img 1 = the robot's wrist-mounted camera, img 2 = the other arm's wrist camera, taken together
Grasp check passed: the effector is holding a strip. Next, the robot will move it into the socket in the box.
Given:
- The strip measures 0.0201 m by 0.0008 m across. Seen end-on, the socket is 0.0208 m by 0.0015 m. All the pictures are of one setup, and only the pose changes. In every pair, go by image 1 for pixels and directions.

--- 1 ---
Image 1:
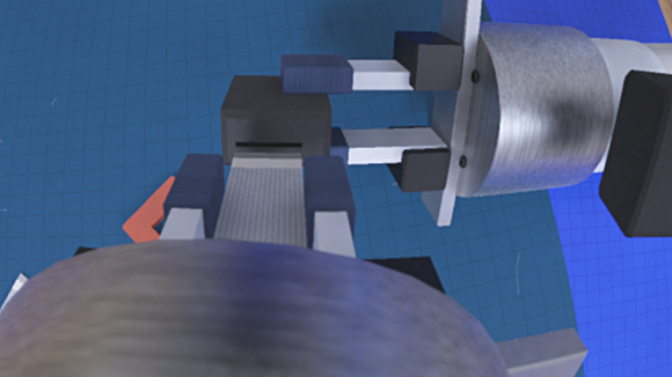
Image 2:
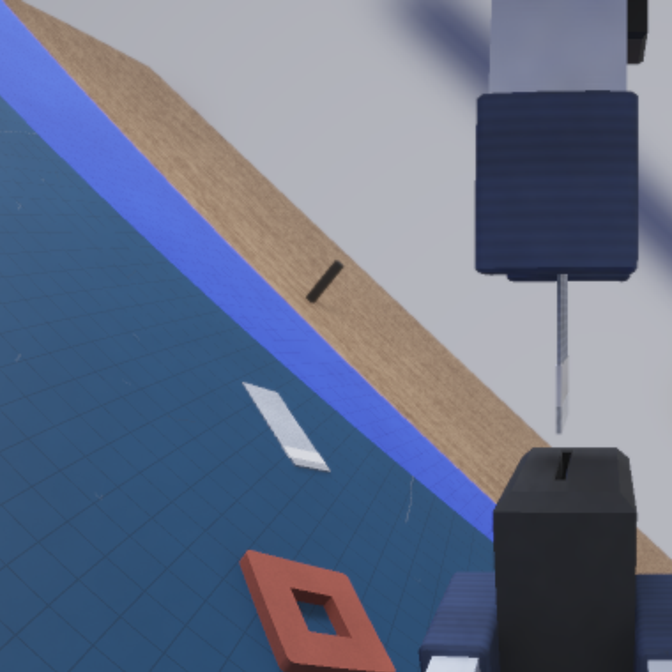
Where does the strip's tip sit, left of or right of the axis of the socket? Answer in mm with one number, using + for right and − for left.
0

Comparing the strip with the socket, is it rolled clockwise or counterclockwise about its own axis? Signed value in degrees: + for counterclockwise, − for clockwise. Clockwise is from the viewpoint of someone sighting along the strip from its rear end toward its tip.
0

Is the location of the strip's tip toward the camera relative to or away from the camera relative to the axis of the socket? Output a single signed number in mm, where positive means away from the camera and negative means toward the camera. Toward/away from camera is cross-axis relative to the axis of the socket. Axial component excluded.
0

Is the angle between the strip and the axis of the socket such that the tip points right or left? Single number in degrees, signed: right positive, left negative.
0
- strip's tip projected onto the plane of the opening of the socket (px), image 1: (268, 145)
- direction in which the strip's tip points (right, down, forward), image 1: [-0.01, -0.28, 0.96]
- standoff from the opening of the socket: 7 mm

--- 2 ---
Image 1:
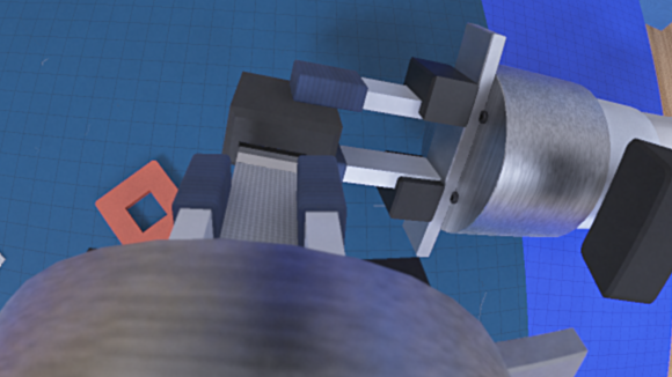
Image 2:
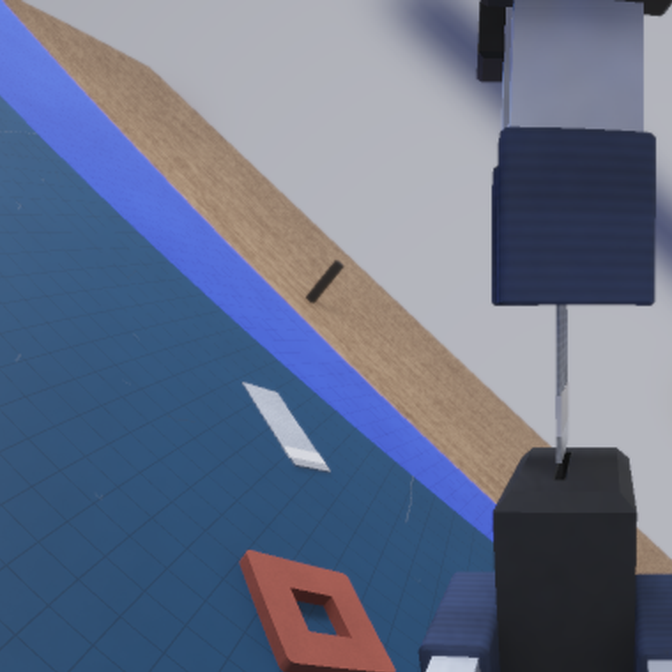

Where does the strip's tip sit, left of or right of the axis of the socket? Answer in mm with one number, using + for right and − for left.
0

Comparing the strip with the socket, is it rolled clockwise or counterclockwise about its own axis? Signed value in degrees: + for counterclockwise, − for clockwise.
0

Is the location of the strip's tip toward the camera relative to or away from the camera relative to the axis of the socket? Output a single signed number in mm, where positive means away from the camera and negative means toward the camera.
0

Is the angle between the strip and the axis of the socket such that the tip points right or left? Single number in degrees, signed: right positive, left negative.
0
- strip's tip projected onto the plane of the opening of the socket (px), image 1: (272, 150)
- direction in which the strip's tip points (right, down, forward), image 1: [-0.01, -0.29, 0.96]
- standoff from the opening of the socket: 2 mm

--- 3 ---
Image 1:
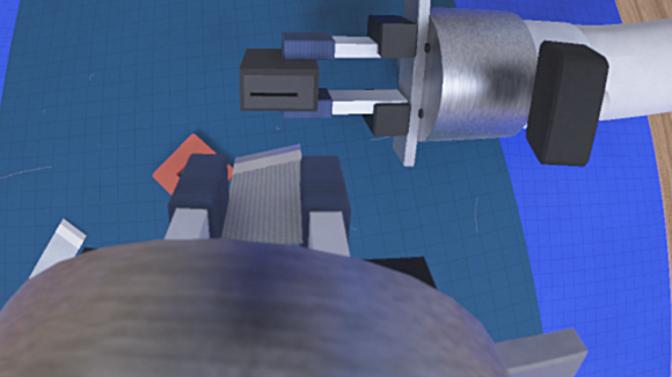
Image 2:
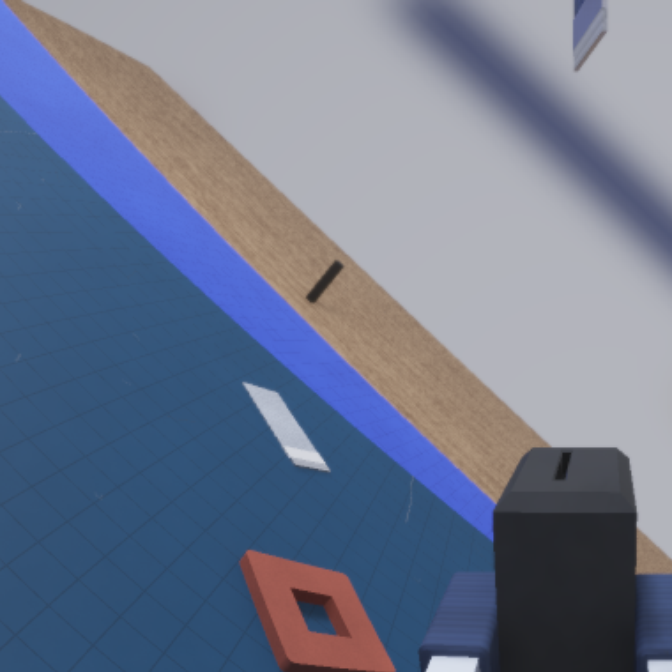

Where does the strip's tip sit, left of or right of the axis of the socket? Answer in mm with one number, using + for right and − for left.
-1

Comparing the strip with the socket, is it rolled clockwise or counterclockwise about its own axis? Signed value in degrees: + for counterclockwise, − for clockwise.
14

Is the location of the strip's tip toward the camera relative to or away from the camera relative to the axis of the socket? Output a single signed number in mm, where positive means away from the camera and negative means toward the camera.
-4

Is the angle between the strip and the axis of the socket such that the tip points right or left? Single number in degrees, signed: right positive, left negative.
-1
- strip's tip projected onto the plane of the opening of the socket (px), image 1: (273, 86)
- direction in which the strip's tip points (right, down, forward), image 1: [-0.03, -0.31, 0.95]
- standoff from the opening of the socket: 67 mm

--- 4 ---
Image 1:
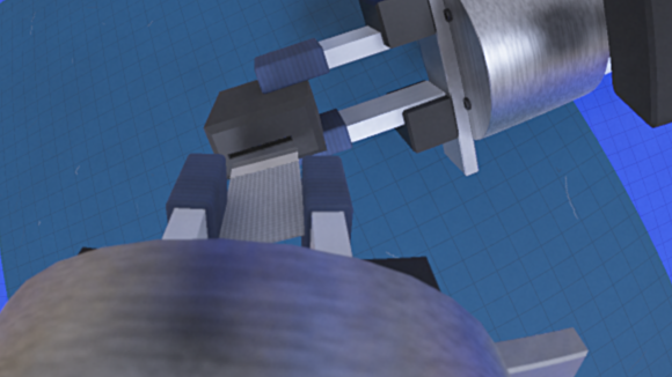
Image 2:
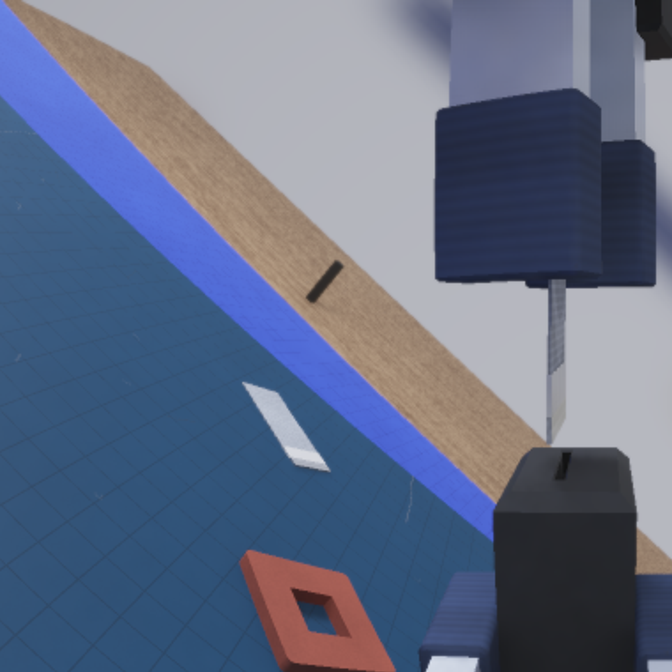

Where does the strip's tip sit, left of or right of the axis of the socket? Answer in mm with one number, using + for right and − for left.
2

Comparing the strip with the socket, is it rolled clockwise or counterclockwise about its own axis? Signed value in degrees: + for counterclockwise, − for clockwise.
-2

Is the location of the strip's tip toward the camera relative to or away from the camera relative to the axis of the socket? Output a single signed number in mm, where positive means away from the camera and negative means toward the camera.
0

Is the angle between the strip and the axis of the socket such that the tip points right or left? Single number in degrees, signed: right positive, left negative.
-1
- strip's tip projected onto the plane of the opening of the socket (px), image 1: (265, 149)
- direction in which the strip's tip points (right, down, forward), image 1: [-0.04, -0.25, 0.97]
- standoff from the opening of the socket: 6 mm
